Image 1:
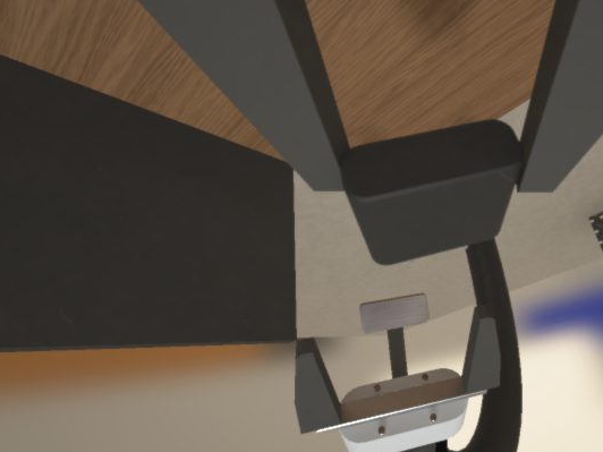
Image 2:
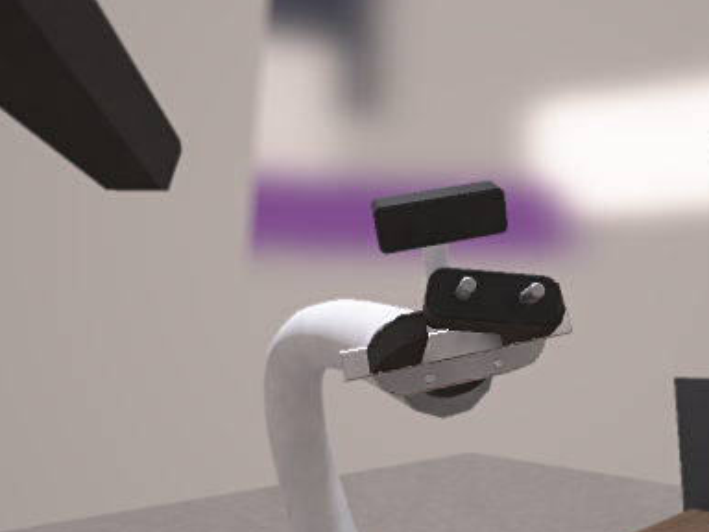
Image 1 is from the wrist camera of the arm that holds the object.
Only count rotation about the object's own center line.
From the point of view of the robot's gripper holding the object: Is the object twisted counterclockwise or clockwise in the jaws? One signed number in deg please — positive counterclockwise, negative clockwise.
16

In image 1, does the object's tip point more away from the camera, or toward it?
away

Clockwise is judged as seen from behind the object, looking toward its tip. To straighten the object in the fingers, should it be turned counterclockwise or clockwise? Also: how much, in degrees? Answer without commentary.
16° clockwise

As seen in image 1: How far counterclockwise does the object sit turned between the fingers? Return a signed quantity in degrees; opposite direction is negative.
16
